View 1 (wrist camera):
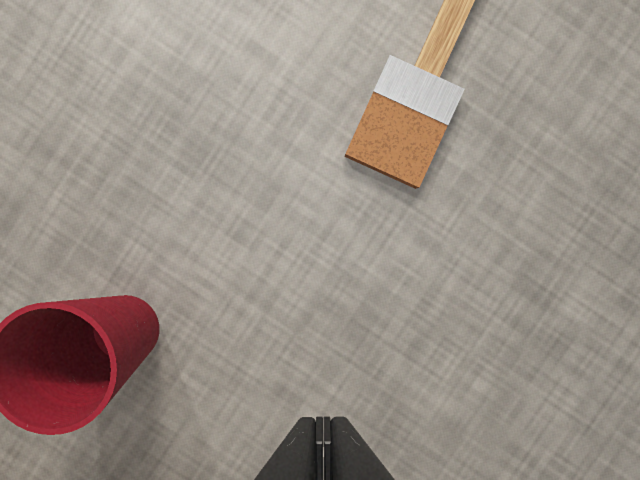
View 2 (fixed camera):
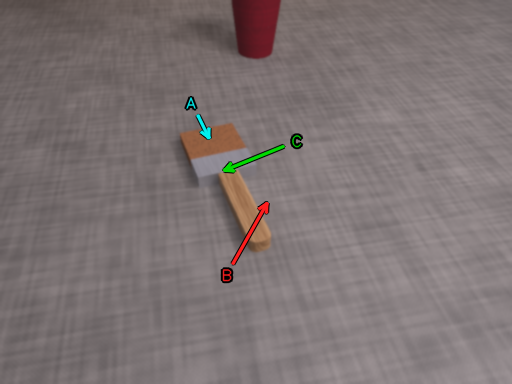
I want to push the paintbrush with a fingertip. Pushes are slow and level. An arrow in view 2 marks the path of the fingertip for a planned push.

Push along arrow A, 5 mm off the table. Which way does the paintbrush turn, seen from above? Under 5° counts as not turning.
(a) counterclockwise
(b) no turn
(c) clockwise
b
